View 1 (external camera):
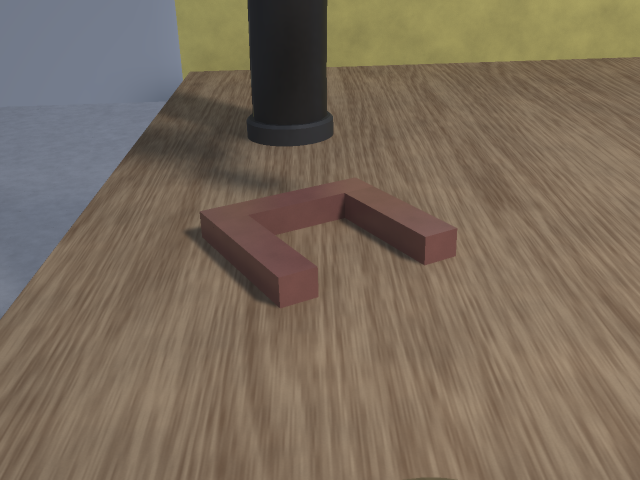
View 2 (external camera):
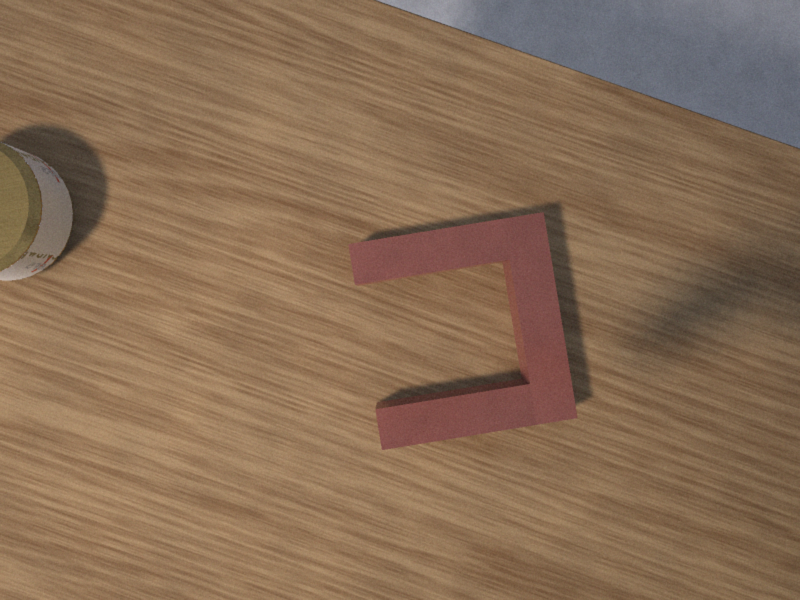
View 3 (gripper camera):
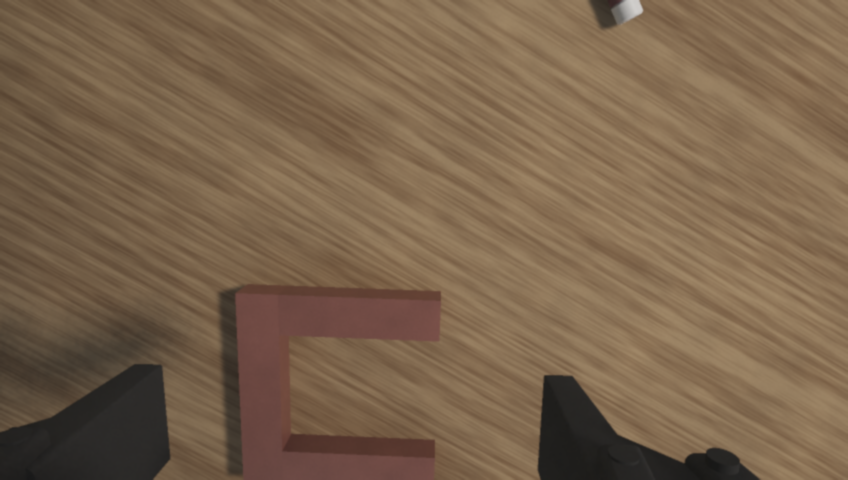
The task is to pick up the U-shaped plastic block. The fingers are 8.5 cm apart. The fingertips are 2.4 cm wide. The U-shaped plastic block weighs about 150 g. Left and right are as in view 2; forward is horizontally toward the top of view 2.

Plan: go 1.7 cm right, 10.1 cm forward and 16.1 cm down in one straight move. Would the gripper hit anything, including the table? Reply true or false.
false
